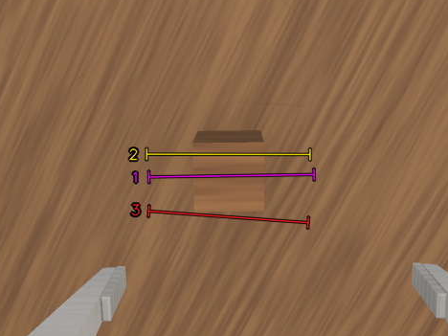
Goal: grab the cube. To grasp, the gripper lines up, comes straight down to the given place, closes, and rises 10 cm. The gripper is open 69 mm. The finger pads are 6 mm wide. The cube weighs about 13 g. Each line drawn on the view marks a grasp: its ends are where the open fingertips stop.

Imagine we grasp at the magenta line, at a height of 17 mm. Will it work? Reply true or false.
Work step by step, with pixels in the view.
Open fingertips: (148, 176) and (314, 174)
Way in: clear.
The fingers overlap it by 11 mm from their tips.
Width at the pads: 27 mm
Once gripped, the pads press on it head-on.
Weight: about 13 g
Center of mass: (229, 168), 2 mm horizontally from the middle of where it's gripped
The pads can hold that.
Answer: true
